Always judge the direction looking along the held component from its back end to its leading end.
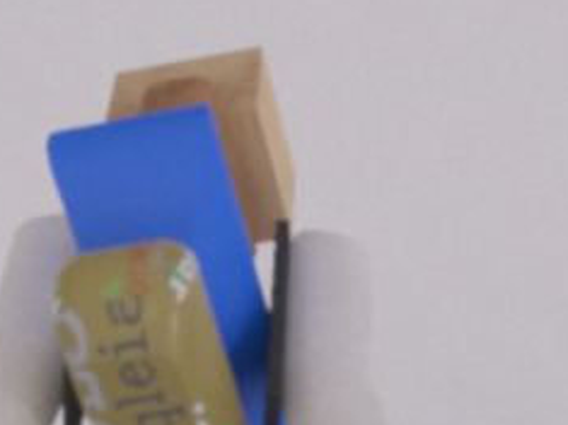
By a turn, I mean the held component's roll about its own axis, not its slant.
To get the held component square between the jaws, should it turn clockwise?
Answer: Yes

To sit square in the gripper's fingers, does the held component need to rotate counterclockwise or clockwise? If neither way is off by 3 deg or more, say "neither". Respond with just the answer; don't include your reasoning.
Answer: Clockwise
